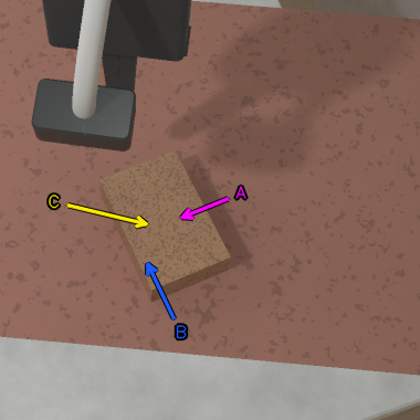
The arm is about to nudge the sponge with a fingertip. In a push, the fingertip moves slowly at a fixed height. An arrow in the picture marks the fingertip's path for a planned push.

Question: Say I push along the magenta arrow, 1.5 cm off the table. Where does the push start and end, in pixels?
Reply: From (227, 199) to (182, 217)

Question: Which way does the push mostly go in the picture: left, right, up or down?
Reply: left

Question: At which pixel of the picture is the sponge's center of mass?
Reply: (163, 225)

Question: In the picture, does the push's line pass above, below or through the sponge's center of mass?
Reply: Through it

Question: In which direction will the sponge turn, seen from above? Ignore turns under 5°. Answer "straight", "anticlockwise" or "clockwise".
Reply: straight
